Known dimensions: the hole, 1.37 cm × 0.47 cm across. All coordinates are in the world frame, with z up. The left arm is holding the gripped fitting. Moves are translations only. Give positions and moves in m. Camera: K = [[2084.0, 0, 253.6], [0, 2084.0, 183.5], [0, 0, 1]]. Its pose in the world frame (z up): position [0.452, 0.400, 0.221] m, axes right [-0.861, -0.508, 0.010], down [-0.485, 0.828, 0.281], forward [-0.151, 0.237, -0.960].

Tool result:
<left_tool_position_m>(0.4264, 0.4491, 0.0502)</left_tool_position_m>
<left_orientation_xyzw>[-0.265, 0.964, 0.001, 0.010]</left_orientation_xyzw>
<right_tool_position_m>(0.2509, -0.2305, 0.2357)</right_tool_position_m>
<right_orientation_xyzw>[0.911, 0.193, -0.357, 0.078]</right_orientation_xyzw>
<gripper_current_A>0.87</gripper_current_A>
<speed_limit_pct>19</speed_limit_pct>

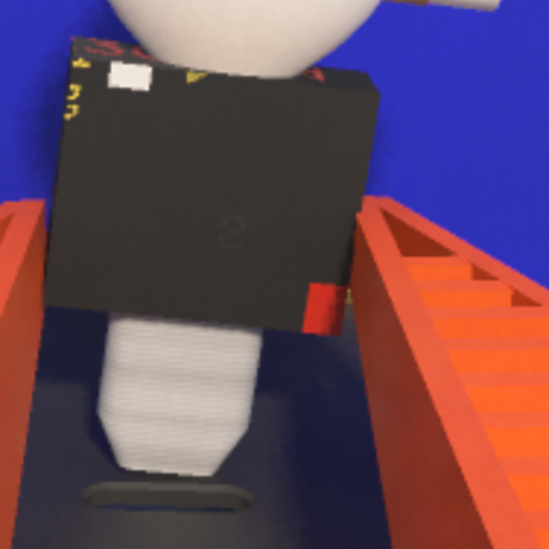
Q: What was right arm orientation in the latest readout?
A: [0.911, 0.193, -0.357, 0.078]

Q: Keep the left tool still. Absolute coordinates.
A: (0.4264, 0.4491, 0.0502)
